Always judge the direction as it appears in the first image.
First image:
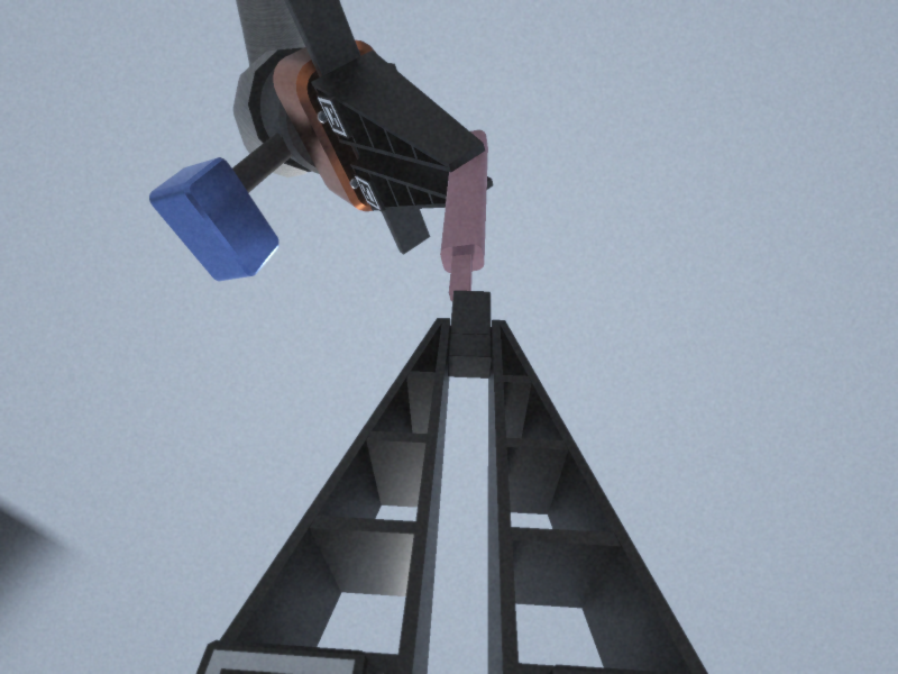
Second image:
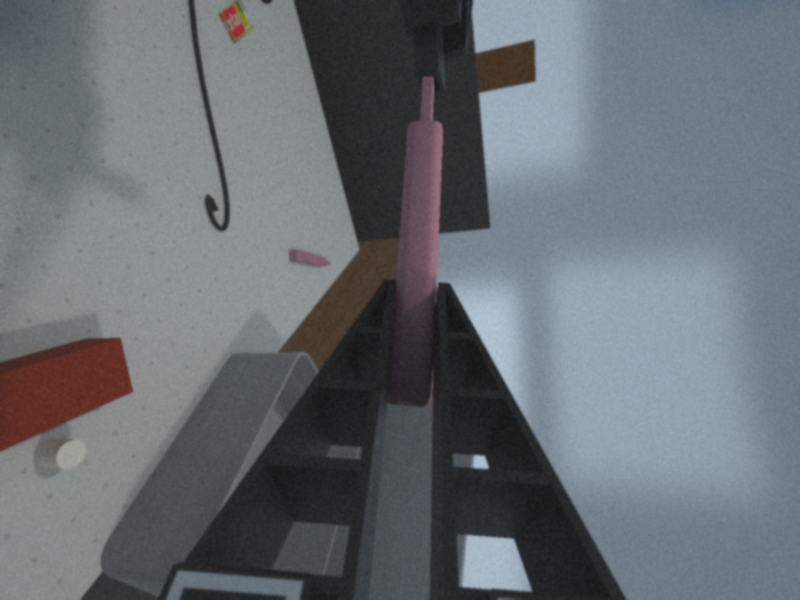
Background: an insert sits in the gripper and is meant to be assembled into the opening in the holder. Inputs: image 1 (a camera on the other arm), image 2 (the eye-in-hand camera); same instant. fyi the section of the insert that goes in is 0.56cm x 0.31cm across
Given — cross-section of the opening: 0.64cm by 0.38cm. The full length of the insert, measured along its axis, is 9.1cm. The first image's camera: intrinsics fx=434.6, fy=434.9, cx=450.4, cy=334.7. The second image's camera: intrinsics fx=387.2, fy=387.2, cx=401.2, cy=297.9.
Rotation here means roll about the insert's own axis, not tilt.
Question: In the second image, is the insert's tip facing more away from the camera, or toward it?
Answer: away
